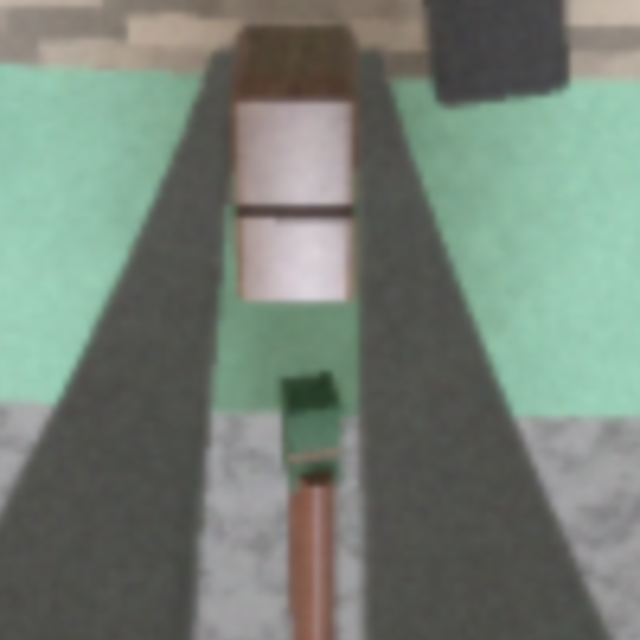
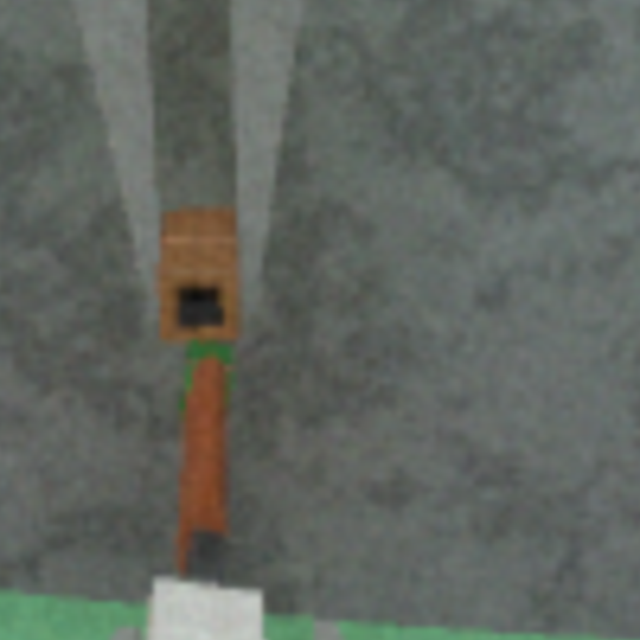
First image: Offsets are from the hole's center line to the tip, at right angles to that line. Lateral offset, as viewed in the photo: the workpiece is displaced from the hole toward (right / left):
Right
